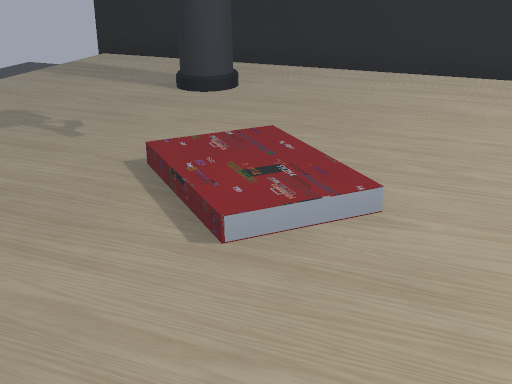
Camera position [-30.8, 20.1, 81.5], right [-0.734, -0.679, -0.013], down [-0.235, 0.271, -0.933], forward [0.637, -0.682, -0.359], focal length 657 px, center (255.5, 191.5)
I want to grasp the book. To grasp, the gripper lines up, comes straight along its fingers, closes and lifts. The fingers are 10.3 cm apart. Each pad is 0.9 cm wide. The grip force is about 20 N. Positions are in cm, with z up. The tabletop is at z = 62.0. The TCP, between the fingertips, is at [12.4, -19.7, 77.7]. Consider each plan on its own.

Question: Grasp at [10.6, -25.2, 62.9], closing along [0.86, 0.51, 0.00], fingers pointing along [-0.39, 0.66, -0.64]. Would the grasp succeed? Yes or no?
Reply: No

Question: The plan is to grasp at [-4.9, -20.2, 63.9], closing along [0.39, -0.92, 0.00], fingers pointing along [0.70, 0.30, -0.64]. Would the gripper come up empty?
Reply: Yes
